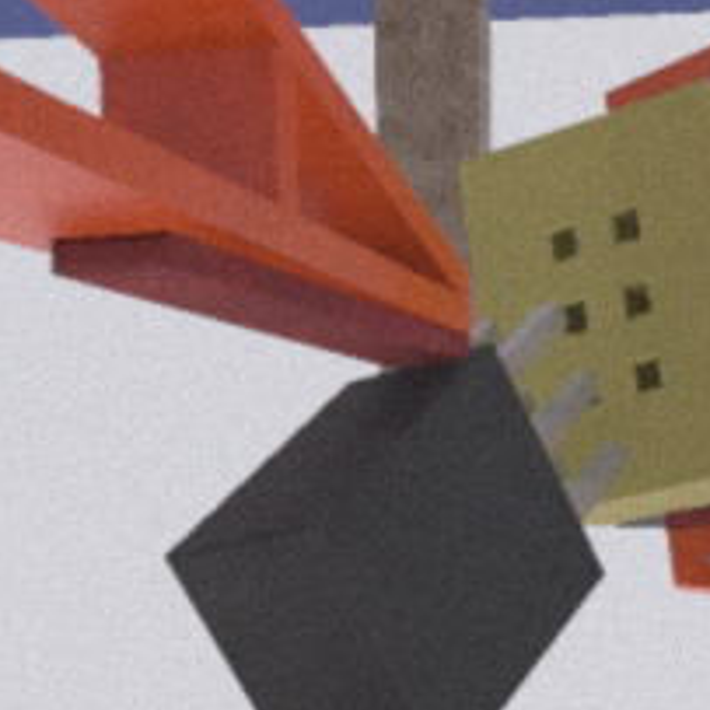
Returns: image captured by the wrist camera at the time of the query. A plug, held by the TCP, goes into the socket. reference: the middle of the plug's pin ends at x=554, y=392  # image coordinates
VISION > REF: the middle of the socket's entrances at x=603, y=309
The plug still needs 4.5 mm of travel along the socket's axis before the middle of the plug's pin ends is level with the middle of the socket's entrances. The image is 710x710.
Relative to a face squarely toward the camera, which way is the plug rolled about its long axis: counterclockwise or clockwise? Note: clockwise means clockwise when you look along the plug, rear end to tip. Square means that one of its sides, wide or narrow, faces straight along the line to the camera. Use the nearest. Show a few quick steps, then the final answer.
Across its tip, its midline runs from x=517, y=313 to x=591, y=468
Square to the camera, that would run from x=488, y=331 to x=620, y=452
So it's rolled about 28° clockwise
Answer: Clockwise

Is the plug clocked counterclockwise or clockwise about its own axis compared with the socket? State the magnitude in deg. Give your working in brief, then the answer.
Across its tip, its midline runs from x=517, y=313 to x=591, y=468
Matched to the socket, that would run from x=516, y=313 to x=591, y=468
So it's rolled about 0°
Answer: 0°

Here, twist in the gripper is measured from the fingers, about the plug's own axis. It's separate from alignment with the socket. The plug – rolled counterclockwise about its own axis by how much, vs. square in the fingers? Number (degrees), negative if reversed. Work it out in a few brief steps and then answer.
Across its tip, its midline runs from x=517, y=313 to x=591, y=468
Square in the fingers, that would run from x=529, y=310 to x=579, y=470
So it's rolled about 9° counterclockwise
Answer: +9

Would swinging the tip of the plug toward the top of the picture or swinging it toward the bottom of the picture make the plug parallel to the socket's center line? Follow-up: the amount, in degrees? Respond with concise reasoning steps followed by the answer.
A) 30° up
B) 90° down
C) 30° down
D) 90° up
Tip at x=554, y=392
30 mm back along its center line: x=330, y=642
If it were straight, that would be at x=235, y=351
The difference has a component of 274.5 px toward the bottom of the picture
At about 18.31 px/mm, that's 274.5 / 18.31 = 15.0 mm
Its rear end leans asin(15.0 / 30) = 30° that way, so its tip points toward the top of the picture
Answer: C

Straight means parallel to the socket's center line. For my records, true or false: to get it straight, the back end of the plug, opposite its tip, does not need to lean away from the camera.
False

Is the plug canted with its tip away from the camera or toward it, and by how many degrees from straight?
Tip away from the camera, 12°

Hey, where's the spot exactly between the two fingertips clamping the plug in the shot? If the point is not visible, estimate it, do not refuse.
x=433, y=564

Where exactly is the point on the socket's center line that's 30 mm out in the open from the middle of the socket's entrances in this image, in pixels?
x=302, y=250

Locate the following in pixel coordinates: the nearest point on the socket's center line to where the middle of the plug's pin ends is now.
x=564, y=301

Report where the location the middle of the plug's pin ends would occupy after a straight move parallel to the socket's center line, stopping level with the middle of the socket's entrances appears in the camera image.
x=593, y=397
